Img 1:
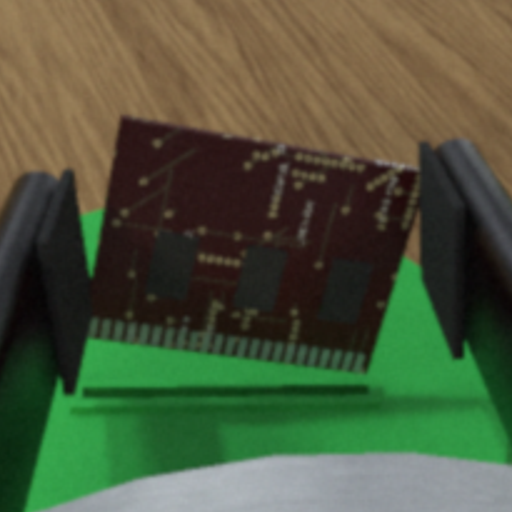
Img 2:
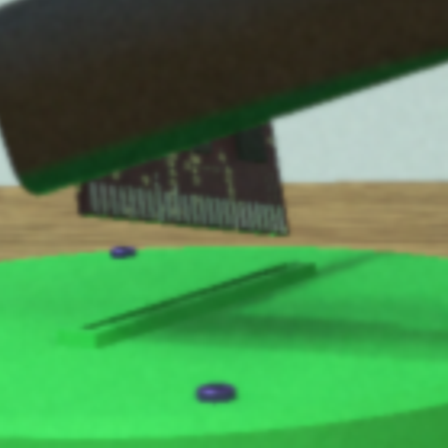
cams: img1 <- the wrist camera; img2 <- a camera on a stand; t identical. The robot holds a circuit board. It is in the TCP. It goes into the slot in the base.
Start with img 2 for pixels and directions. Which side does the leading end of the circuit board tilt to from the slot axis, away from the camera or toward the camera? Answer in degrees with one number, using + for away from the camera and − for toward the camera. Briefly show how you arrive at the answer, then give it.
If it were straight, the circuit board would be seen about 81° from end-on
It's seen about 99° from end-on
Its back end leans 99 - 81 = 18° away from the camera, so its leading end points toward the camera
=> -18
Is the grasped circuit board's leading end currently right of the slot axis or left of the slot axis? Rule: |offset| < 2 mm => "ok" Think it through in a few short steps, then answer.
Leading end at [192, 226], slot at [196, 293]
Gap along the axis ≈ 8.9 mm
Pushed straight in, it lands at [195, 293]
Its miss has a component of 0.6 px left
Scale that way ≈ 7.62 px/mm
Offset = 0.6 / 7.62 = 0.1 mm
=> ok
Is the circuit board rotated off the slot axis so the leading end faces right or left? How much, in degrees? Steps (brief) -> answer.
Leading end at [192, 226]
10 mm back along its center line: [181, 152]
If it were straight, that would be at [188, 151]
The difference has a component of 6.5 px left
At about 7.58 px/mm, that's 6.5 / 7.58 = 0.9 mm
Its back end leans asin(0.9 / 10) = 5° that way, so its leading end points right
=> Right, 5°
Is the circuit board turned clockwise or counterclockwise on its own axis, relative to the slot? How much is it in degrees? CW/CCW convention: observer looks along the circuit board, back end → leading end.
Counterclockwise, 2°
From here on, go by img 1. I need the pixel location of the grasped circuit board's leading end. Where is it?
[228, 354]
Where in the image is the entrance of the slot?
[228, 391]
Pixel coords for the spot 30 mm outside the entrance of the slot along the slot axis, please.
[230, 258]
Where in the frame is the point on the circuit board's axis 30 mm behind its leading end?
[268, 190]
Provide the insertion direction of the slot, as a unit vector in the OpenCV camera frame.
[-0.07, 0.77, 0.64]
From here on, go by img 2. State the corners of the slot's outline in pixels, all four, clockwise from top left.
[76, 328], [284, 262], [299, 264], [92, 329]
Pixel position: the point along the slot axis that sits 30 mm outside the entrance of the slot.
[184, 67]
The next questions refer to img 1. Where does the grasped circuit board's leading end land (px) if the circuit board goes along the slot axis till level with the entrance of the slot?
[227, 391]
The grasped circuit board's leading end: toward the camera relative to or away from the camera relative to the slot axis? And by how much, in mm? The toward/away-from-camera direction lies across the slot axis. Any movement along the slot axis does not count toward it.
Away, 0.1 mm
